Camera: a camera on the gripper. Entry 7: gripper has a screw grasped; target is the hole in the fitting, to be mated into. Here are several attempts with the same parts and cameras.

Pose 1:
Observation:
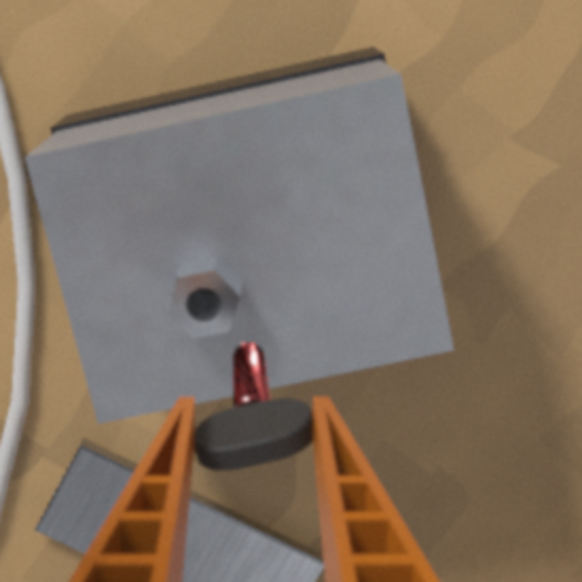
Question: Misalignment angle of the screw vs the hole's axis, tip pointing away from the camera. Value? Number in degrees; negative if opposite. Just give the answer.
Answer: -0.7
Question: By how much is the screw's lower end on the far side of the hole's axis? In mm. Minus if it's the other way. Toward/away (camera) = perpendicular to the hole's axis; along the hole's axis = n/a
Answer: +7.8
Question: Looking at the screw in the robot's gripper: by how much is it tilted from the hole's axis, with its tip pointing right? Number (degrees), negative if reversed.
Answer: -2.0
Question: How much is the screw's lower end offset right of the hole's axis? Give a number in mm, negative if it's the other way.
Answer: +8.8

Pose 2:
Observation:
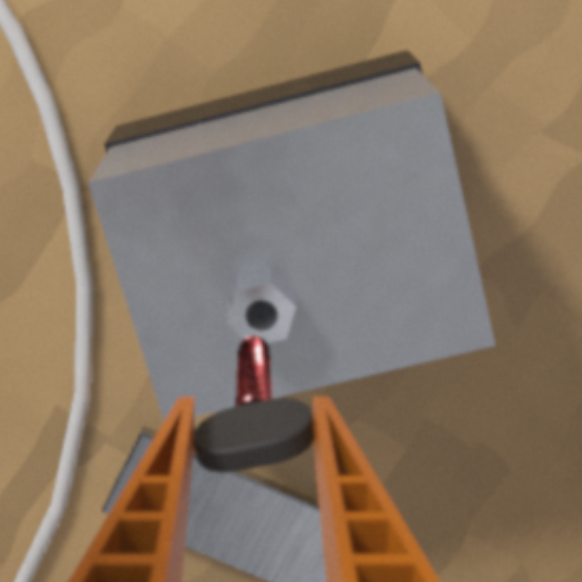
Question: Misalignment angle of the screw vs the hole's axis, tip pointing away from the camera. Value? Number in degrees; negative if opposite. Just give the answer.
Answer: -0.2
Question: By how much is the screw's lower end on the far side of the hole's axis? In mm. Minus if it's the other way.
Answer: -0.1
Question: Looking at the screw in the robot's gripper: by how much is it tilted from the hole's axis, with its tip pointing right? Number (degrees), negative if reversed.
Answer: -0.3
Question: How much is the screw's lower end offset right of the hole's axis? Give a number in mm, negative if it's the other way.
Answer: -1.4

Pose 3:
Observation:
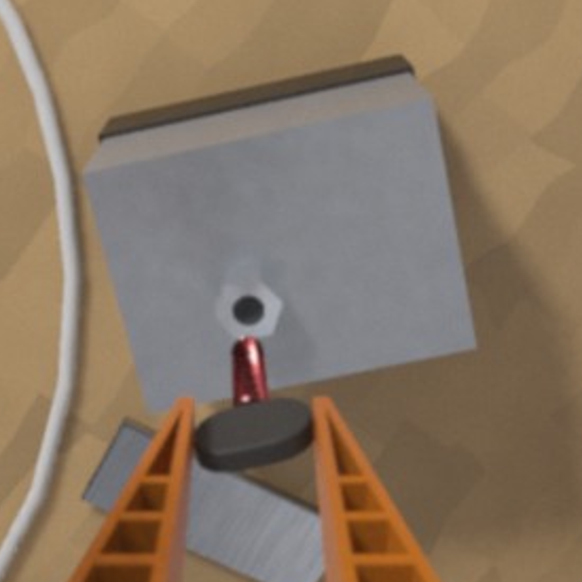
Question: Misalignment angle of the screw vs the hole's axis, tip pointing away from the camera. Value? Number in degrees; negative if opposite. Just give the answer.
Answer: +0.2
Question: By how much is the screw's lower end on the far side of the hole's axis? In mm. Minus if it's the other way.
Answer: -0.1
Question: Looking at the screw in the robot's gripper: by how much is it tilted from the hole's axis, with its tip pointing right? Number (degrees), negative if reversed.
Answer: -2.3
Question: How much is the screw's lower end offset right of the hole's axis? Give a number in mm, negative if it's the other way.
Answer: -0.1

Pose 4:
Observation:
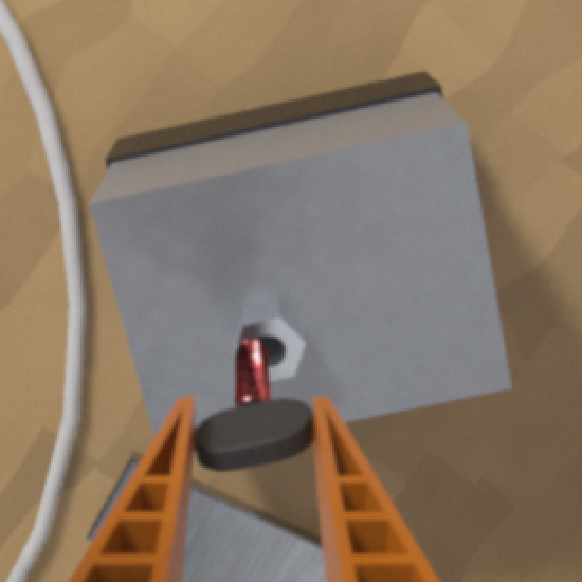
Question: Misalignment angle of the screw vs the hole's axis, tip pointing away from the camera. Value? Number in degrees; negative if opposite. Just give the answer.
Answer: +1.6
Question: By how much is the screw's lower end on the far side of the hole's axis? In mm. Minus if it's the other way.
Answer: -1.4
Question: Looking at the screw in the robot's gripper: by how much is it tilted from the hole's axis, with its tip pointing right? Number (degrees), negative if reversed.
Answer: -0.9
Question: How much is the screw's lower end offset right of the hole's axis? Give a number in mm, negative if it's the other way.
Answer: -3.1

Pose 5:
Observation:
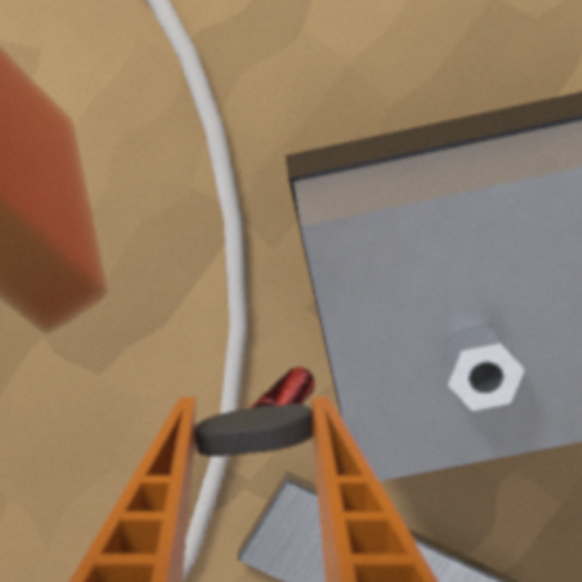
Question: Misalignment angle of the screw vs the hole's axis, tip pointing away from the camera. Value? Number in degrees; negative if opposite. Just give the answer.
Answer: +16.9
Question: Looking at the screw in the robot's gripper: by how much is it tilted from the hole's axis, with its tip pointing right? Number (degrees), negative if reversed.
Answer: +12.2
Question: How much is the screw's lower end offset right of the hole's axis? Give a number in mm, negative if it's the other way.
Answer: -32.1

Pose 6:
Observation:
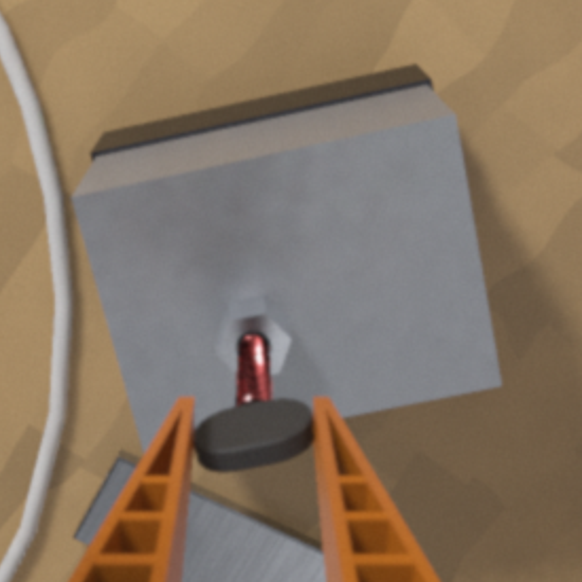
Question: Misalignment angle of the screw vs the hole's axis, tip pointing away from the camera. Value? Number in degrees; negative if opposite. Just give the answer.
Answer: 0.0
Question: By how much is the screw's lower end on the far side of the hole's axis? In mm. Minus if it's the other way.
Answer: 0.0
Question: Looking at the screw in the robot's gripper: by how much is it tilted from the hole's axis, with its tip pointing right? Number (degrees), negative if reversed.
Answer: 0.0
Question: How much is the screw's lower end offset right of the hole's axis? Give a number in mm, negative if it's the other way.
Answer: 0.0

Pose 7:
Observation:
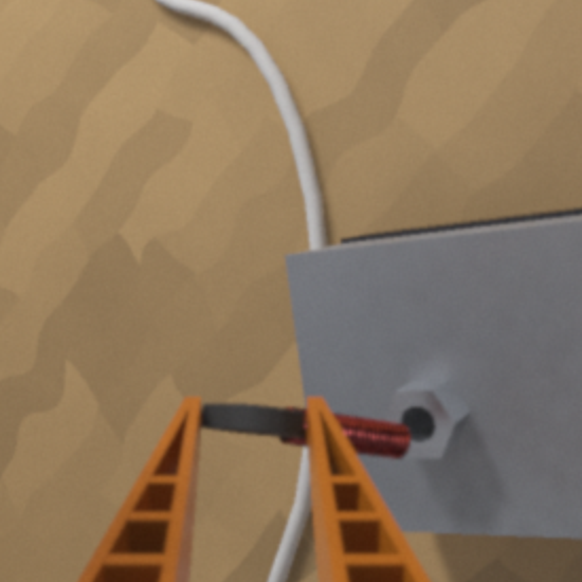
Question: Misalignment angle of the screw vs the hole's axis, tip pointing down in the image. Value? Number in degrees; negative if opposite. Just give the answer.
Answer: +14.5
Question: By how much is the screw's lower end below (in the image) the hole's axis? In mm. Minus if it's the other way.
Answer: -0.5
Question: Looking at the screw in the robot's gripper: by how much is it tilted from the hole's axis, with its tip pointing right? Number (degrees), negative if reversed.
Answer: +30.2
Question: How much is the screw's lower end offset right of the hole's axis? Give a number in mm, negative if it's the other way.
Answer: +1.6

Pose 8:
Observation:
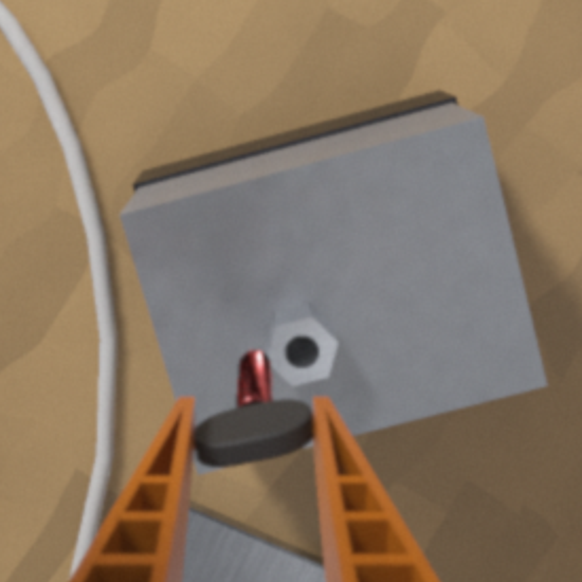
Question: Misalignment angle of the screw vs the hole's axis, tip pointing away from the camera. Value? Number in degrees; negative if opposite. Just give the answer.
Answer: 0.0
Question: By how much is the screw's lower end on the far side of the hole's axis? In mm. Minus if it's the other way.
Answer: +0.1
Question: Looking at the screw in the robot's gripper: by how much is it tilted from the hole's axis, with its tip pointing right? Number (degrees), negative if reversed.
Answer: 0.0
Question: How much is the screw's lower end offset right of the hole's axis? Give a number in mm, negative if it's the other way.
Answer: -8.7
